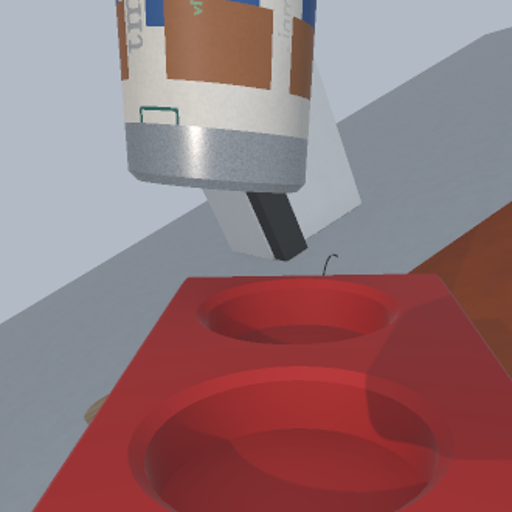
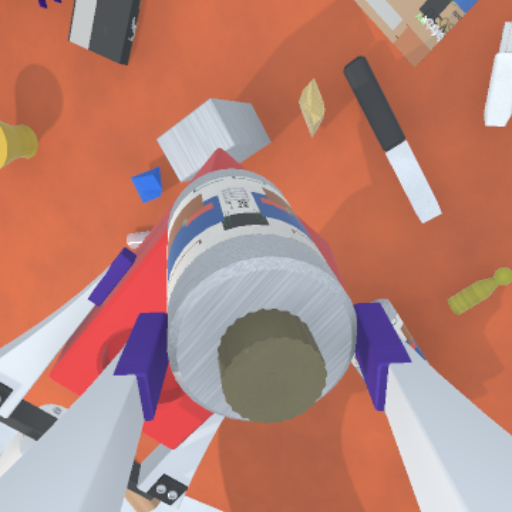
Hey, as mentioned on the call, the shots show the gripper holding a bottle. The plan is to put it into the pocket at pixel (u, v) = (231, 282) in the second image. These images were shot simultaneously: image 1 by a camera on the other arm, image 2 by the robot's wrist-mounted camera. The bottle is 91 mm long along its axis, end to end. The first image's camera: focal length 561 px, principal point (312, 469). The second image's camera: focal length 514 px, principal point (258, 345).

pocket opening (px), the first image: (298, 306)
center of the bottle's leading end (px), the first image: (218, 185)
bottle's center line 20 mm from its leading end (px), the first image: (218, 92)
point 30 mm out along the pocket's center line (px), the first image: (294, 168)
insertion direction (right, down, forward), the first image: [0.01, 0.83, 0.56]
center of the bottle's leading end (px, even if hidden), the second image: (230, 231)
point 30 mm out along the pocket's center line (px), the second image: (229, 317)
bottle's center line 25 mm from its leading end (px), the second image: (238, 258)
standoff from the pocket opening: 23.9 mm
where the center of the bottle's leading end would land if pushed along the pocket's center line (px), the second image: (232, 209)
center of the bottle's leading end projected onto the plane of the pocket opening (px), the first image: (227, 279)
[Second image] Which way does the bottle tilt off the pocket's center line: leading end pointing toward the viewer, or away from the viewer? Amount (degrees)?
1° away
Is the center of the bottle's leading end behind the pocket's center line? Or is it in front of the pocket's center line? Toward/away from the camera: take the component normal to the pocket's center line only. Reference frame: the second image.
in front
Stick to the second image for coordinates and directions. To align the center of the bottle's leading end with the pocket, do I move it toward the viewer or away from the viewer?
away
